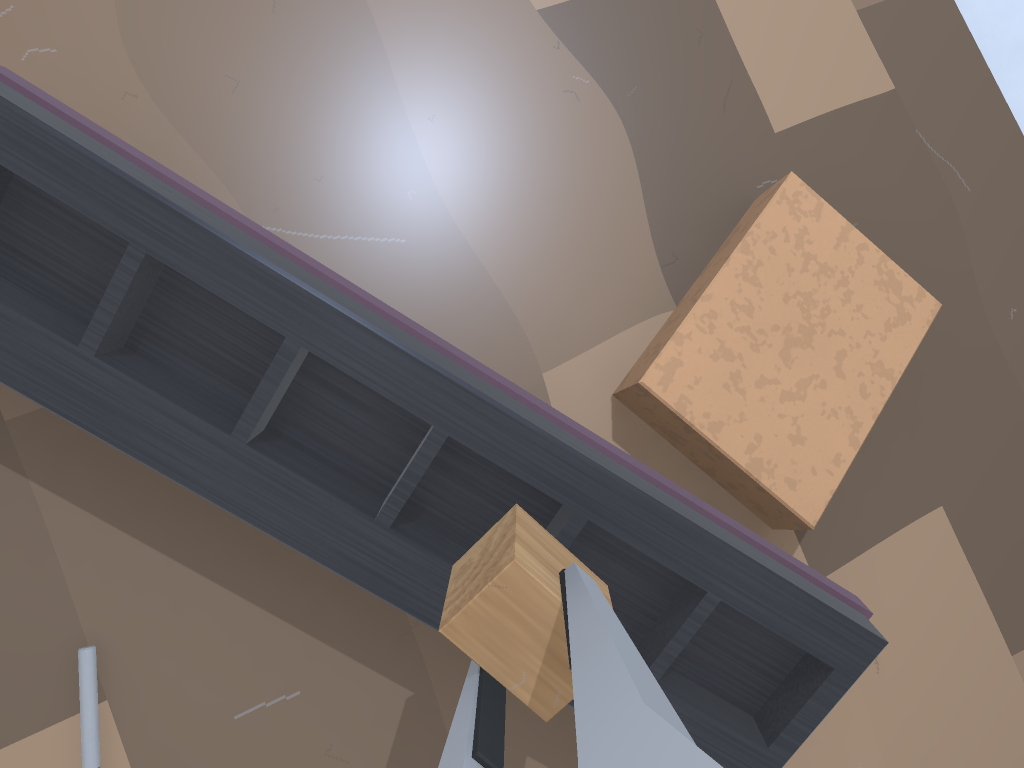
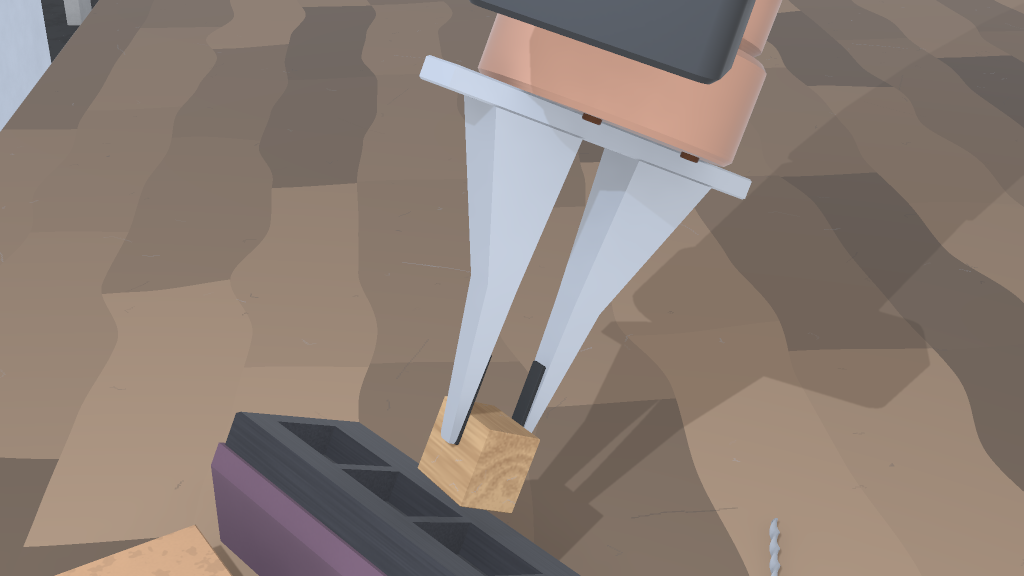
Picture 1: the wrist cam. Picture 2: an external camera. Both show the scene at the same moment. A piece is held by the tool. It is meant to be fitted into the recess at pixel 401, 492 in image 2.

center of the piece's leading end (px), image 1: (530, 574)
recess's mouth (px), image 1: (616, 600)
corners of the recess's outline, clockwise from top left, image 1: (588, 519), (707, 592), (643, 675), (526, 607)
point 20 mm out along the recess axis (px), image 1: (631, 659)
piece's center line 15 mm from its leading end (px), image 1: (530, 619)
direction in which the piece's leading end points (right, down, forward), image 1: [0.02, -0.22, 0.98]
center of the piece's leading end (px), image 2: (463, 491)
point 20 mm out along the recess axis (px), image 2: (425, 427)
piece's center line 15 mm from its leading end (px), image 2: (483, 440)
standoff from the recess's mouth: 11 mm
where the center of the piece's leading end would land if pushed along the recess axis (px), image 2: (449, 527)
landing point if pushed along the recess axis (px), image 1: (529, 548)

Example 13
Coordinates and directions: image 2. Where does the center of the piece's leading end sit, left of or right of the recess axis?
right

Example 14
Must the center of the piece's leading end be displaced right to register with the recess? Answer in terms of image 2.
no

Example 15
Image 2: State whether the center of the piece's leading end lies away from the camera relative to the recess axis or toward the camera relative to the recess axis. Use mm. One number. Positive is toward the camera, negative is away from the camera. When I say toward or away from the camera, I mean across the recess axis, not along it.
14

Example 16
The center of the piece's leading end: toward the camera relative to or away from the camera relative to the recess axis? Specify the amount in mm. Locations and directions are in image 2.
14 mm toward

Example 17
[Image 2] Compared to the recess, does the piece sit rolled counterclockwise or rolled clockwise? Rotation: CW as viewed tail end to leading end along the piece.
clockwise

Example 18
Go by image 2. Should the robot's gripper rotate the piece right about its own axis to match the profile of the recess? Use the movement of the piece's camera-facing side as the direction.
yes
